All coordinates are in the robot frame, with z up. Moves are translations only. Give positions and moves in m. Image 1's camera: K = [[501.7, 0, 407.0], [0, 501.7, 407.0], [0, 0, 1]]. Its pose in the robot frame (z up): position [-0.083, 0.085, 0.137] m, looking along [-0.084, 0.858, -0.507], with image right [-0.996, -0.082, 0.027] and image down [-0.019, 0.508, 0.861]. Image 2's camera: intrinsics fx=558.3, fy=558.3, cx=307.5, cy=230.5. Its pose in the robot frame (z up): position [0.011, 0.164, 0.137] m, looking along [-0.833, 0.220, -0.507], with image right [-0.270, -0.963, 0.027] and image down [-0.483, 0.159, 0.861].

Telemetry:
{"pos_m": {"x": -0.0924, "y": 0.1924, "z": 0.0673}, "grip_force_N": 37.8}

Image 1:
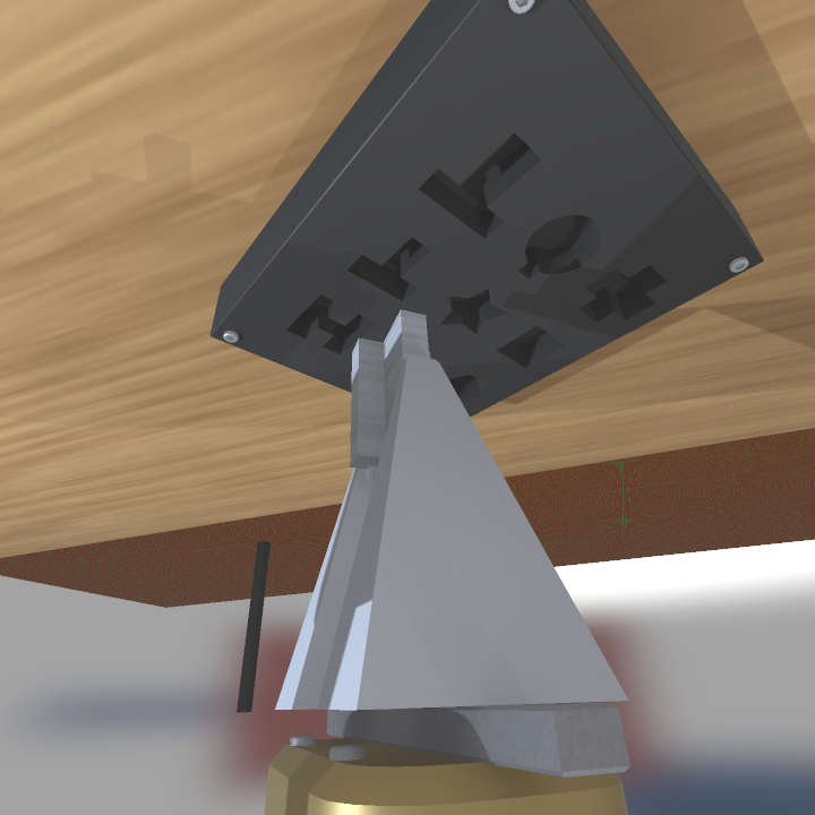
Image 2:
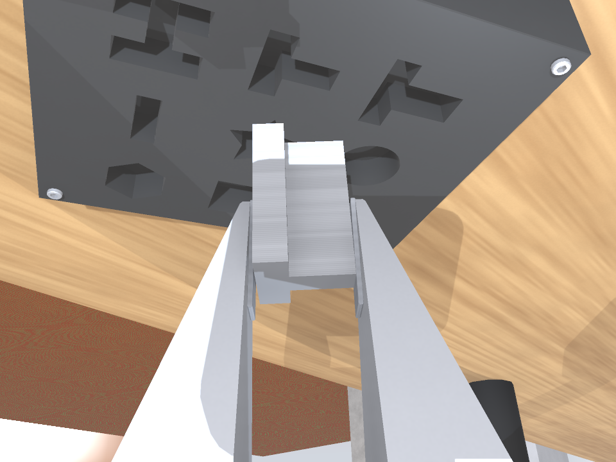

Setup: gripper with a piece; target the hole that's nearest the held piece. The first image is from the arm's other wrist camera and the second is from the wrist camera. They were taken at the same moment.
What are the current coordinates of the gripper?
{"x": -0.0924, "y": 0.1924, "z": 0.0673}
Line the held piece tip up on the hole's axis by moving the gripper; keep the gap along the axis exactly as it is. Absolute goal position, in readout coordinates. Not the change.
{"x": -0.0924, "y": 0.1924, "z": 0.0673}
